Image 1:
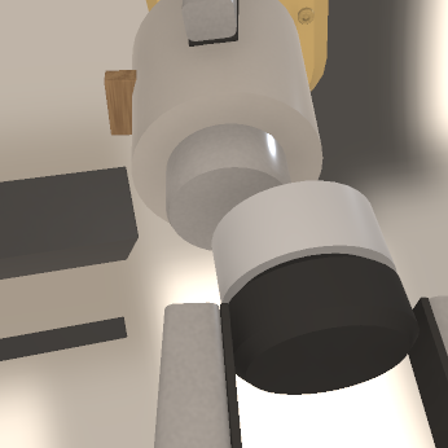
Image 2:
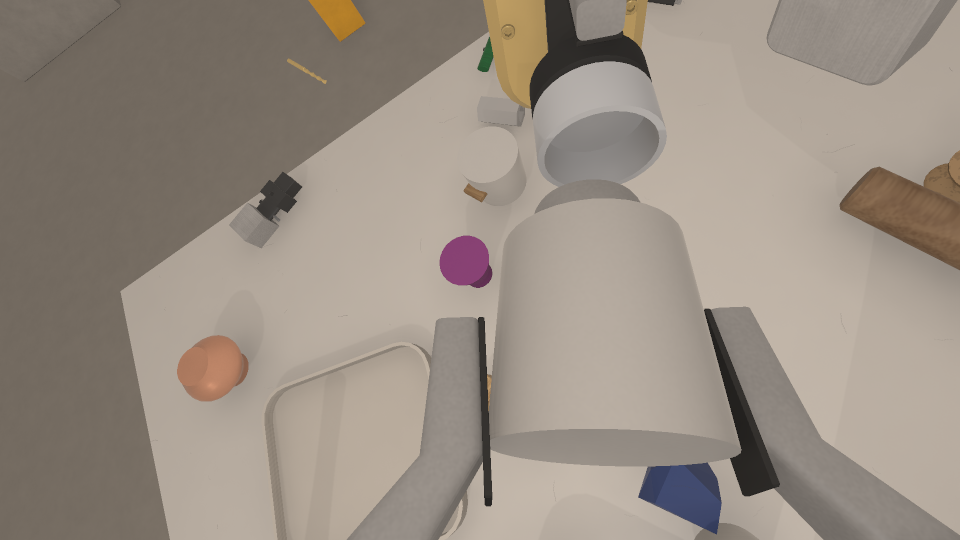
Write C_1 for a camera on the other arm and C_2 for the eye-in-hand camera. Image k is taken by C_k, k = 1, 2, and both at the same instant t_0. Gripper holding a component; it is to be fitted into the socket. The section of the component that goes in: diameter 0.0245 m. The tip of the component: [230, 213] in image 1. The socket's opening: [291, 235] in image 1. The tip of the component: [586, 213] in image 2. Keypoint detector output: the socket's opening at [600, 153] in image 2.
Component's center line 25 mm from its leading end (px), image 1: [222, 129]
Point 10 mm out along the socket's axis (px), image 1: [279, 191]
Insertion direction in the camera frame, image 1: [0.09, 0.80, -0.60]
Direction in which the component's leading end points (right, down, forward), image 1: [0.00, 0.75, -0.66]
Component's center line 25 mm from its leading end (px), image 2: [593, 309]
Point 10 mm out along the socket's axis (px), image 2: [607, 190]
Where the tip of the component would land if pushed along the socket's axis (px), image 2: [580, 180]
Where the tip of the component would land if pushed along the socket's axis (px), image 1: [238, 253]
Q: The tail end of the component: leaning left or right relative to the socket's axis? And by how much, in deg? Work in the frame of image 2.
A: 4° left
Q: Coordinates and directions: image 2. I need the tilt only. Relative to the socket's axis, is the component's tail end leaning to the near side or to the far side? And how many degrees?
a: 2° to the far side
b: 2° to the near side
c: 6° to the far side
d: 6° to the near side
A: d
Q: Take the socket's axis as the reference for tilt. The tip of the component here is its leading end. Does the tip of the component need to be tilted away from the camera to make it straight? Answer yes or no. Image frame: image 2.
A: no
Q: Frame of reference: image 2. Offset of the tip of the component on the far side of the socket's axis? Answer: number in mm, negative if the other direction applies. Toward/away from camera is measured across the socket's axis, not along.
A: 8.4
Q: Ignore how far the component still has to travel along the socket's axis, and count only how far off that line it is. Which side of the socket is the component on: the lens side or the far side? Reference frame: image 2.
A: the far side
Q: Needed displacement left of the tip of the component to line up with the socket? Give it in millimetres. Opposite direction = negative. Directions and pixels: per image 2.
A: -5.4
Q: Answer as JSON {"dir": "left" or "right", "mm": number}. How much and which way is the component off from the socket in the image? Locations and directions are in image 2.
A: {"dir": "left", "mm": 5.4}
